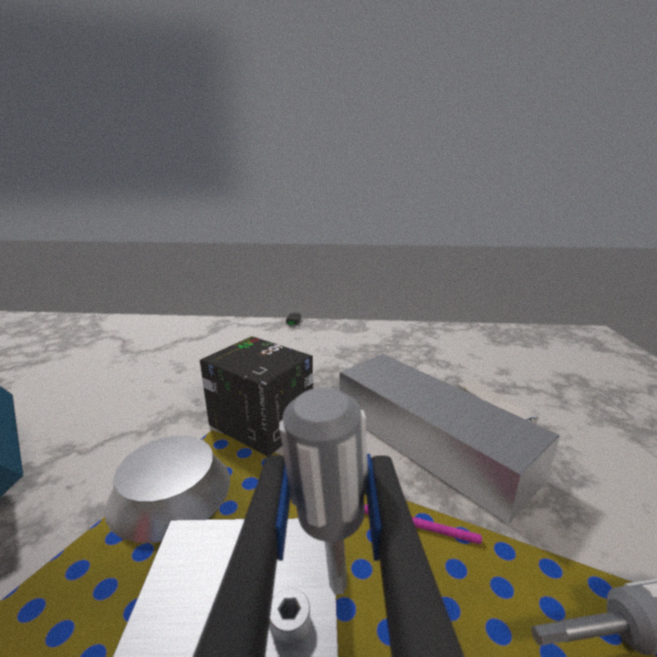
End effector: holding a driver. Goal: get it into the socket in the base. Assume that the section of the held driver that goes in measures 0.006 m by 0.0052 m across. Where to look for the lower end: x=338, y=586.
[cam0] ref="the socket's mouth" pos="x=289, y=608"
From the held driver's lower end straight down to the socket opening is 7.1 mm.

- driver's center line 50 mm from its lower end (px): x=328, y=476
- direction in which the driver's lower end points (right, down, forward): [0.07, 0.89, 0.44]
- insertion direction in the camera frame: [0.00, 0.92, 0.38]
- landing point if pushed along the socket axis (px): x=338, y=600
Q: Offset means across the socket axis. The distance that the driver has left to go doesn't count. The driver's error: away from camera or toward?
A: Away from the camera.
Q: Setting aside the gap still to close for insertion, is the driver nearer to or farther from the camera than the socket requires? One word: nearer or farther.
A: farther
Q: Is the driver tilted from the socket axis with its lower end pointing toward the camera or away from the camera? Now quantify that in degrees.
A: away, 3.6°
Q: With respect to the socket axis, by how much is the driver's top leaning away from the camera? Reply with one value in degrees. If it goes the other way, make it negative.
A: -3.6
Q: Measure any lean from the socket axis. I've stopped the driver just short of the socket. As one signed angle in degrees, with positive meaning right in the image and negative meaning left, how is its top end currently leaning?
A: -4.1°
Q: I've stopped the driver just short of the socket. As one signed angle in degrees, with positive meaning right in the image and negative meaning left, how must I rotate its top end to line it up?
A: 4.1°
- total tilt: 5.5°
